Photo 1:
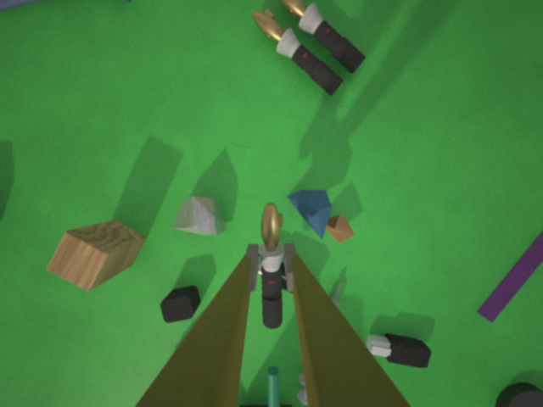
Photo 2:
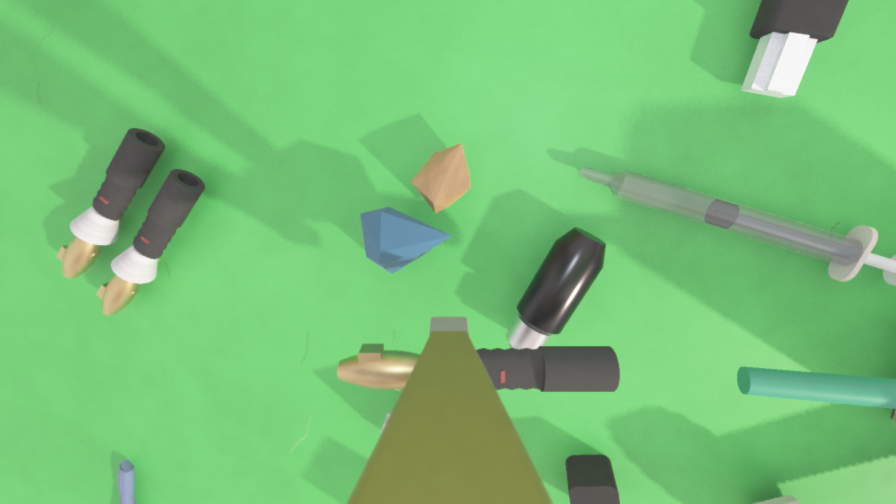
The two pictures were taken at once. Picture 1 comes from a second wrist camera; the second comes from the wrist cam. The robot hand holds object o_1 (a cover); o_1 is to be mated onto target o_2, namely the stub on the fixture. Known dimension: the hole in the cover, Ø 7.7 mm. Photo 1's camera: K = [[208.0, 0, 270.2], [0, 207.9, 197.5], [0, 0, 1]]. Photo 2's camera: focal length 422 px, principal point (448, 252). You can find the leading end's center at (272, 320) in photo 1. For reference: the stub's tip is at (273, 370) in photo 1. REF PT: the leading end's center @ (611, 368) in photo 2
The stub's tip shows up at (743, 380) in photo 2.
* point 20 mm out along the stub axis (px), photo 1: (272, 341)
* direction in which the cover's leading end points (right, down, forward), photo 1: [0.02, 0.97, 0.26]
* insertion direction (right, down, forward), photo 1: [0.02, 1.00, 0.07]
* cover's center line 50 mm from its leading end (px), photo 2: (438, 369)
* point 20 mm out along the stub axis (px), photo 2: (665, 373)
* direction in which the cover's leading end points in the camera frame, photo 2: [1.00, 0.00, 0.00]
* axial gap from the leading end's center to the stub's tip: 3.4 cm
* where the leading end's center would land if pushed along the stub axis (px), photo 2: (743, 380)
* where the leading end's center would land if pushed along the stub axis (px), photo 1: (273, 370)
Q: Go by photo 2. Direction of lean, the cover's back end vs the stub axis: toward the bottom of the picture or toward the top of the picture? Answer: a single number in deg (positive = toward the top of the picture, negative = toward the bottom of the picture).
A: -5
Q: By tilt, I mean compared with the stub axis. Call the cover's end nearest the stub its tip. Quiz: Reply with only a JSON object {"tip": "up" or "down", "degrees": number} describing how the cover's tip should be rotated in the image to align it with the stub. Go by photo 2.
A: {"tip": "down", "degrees": 5}
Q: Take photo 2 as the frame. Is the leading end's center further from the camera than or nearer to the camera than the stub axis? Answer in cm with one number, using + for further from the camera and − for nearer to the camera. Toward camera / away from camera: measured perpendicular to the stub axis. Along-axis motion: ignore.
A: 0.0
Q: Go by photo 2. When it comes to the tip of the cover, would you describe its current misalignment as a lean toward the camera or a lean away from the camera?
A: Away
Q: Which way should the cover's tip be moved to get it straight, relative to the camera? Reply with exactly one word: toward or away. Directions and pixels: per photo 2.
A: toward
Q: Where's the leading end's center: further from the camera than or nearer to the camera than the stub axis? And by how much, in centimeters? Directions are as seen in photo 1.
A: 0.0 cm
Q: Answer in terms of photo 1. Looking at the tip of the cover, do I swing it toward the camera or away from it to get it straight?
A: Toward
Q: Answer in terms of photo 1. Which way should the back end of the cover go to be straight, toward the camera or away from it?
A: Away from the camera, by 11°.
